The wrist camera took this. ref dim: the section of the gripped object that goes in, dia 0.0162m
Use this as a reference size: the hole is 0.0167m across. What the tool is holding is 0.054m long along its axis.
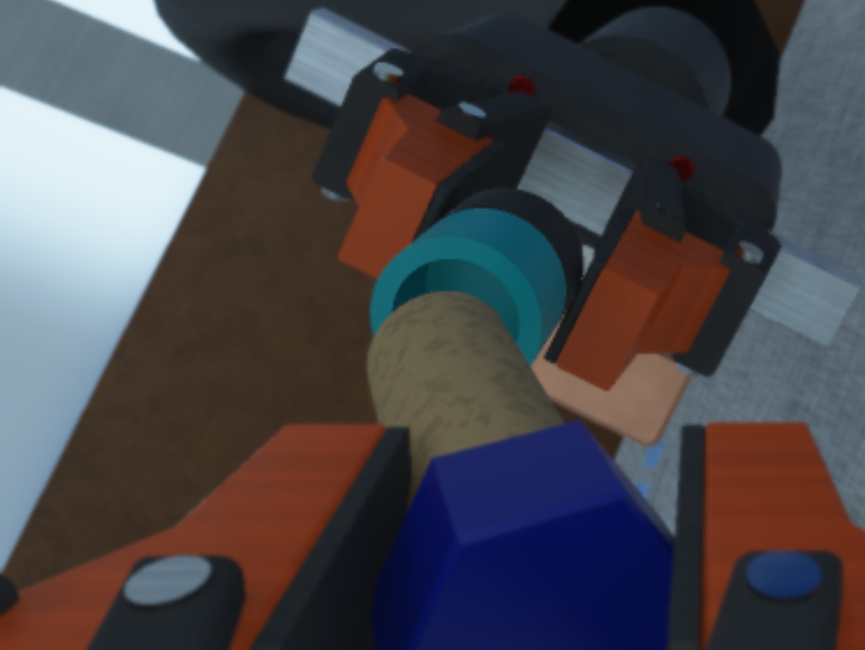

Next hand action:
Tilt the gripped object's rear end 29° left, pivoting on its tip. Shift the gripped object 2.6 mm left. Then slide it straight in.
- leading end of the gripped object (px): [440, 358]
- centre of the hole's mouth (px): [455, 321]
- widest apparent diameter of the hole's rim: 131 px
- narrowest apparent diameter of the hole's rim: 119 px
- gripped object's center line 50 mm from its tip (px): [543, 608]
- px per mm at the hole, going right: 7.6
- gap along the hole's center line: 11.9 mm
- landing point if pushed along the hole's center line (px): [474, 318]
